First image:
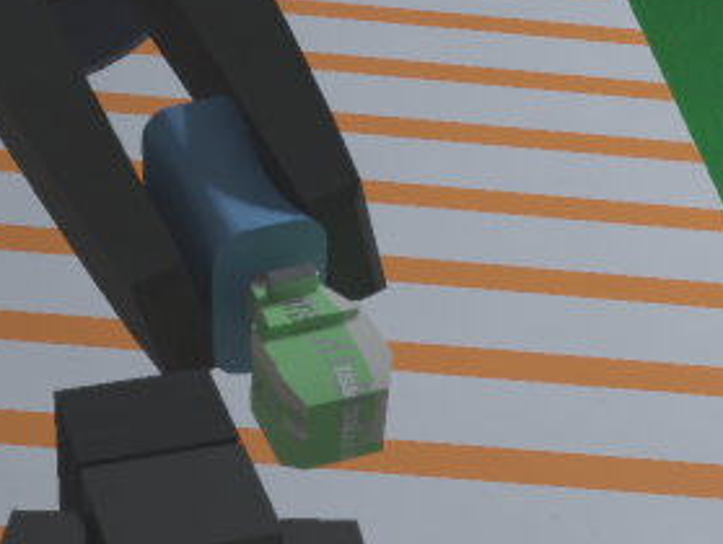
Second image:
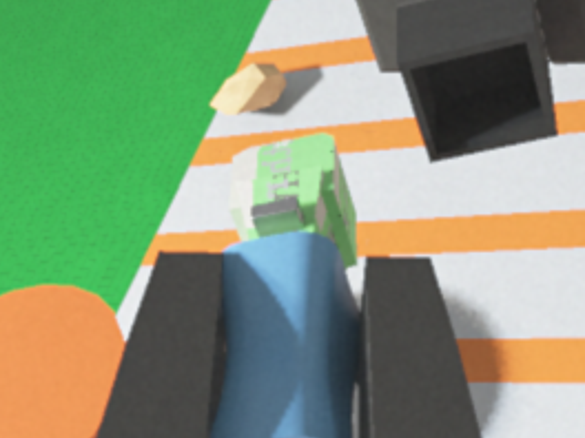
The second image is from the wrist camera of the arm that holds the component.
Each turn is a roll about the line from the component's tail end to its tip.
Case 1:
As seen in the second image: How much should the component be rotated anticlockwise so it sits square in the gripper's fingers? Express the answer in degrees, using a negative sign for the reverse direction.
-16.0

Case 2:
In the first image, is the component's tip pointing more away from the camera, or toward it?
toward

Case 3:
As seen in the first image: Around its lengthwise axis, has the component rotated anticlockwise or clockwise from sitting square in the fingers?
clockwise

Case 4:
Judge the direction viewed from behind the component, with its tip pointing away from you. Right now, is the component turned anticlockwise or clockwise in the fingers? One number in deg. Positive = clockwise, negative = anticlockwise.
-16.0
